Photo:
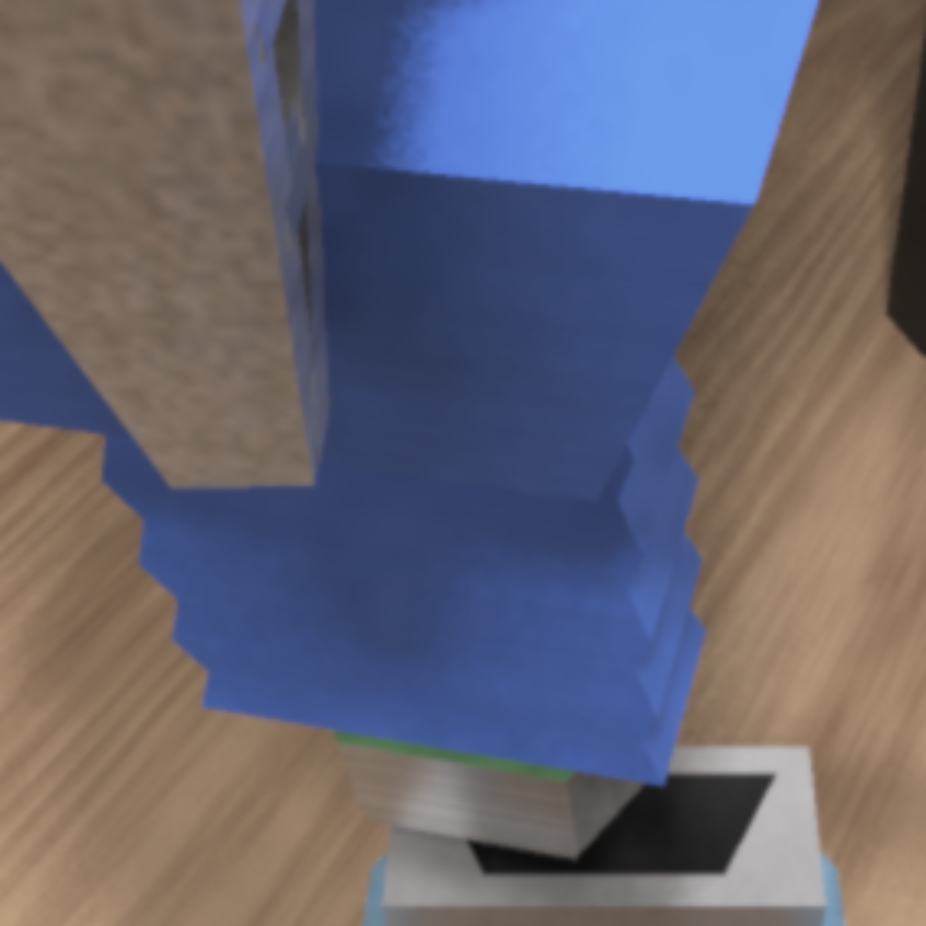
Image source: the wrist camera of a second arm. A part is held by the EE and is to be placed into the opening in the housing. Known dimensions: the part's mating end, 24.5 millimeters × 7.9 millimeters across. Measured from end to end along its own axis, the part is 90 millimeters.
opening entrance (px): [604, 823]
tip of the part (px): [486, 799]
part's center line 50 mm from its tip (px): [366, 299]
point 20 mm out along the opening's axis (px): [604, 650]
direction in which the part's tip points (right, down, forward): [0.08, 0.62, 0.78]
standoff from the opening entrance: 3.1 mm
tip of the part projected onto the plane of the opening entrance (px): [488, 823]
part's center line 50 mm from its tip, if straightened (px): [441, 249]
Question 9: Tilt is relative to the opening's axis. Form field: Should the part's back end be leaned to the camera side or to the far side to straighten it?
The back end should be leaned 4.6° to the far side.
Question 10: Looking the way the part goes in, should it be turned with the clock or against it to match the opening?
Against it
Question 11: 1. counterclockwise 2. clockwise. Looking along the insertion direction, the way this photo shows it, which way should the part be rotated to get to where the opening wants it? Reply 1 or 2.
1
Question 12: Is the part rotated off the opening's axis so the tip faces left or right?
right
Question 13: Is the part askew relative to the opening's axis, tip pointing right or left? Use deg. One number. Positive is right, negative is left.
4.7
